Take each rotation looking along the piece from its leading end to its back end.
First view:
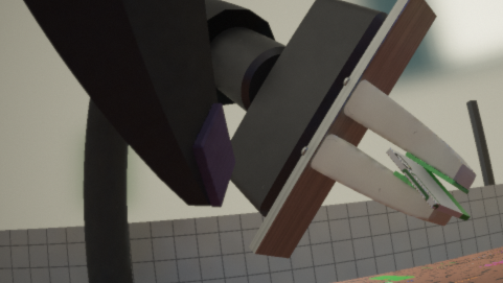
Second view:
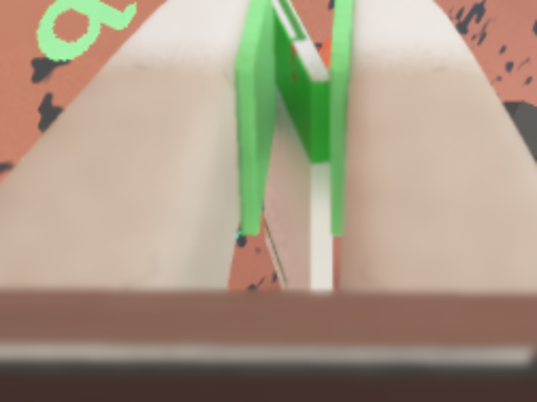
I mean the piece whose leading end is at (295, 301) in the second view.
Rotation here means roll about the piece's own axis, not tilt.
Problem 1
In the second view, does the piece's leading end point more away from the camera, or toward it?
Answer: away
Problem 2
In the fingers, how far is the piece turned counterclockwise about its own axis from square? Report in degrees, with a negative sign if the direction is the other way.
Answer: -15
